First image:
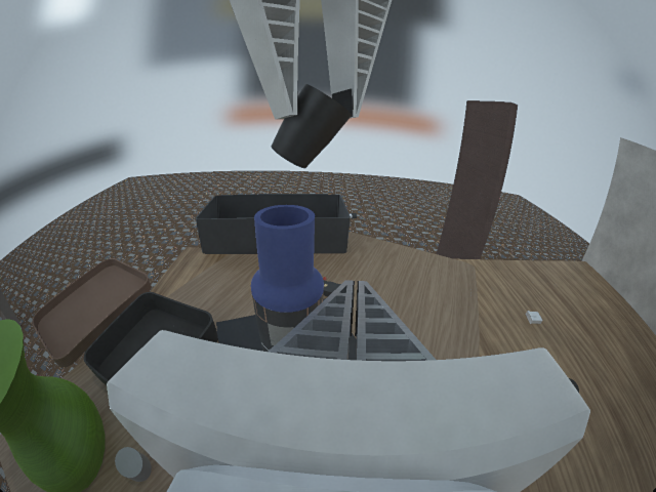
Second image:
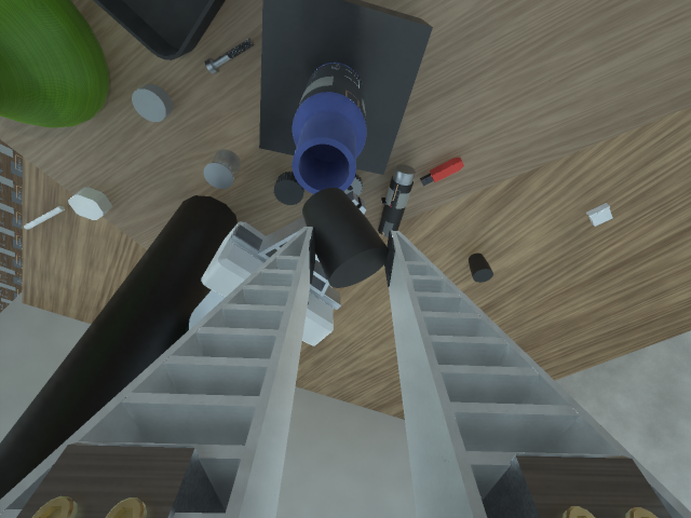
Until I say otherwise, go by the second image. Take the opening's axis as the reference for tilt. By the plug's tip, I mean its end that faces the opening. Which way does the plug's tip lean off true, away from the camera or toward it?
Toward
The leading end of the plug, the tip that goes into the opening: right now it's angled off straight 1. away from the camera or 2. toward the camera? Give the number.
2
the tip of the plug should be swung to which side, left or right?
right
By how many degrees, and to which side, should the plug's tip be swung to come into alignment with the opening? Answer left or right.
30 degrees, right
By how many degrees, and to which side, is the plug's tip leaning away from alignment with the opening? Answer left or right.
30 degrees, left
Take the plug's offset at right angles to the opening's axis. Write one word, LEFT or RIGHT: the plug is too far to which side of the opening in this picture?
RIGHT
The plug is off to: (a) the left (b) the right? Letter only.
b
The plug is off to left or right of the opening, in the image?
Right
